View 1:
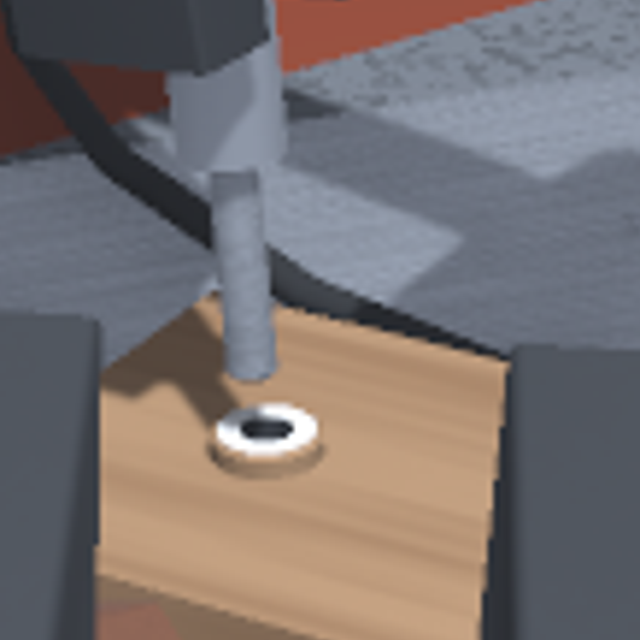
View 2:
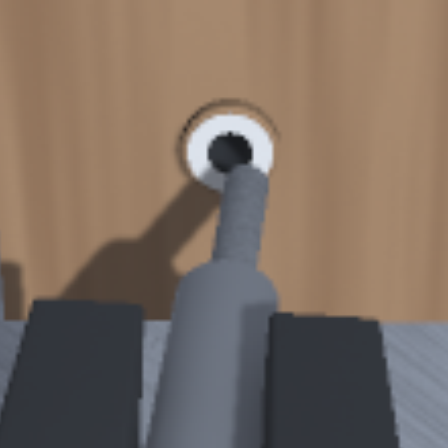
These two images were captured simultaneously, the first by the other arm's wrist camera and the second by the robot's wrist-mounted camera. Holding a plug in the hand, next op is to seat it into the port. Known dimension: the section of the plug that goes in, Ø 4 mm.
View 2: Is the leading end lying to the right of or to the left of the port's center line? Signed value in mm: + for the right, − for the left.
1.7
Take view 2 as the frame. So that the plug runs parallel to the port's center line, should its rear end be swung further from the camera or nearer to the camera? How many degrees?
nearer, 7°
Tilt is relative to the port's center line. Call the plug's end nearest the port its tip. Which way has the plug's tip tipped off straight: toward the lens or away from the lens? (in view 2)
Toward the lens, by 7°.
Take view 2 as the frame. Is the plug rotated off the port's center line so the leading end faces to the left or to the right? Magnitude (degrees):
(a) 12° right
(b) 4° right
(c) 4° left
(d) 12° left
b
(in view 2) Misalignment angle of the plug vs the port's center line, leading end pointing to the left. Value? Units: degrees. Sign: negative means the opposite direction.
-4
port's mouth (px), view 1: (266, 429)
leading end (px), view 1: (253, 377)
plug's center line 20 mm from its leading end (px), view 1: (229, 130)
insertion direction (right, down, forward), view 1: [0.00, 0.90, 0.44]
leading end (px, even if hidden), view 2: (247, 179)
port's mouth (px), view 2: (230, 153)
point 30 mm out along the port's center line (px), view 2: (222, 322)
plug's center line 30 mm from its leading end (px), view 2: (211, 398)
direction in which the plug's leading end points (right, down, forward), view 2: [0.07, -0.61, 0.79]
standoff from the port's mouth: 5.4 mm
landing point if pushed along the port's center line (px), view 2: (248, 152)
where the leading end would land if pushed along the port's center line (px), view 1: (255, 438)
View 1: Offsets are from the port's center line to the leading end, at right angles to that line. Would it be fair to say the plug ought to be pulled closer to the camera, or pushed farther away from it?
pushed
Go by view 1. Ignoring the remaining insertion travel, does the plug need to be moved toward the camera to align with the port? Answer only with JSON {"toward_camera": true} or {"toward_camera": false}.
{"toward_camera": false}
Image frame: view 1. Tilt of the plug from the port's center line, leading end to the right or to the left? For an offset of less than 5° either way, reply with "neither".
neither
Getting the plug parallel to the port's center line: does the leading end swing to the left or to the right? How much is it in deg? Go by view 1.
left, 3°
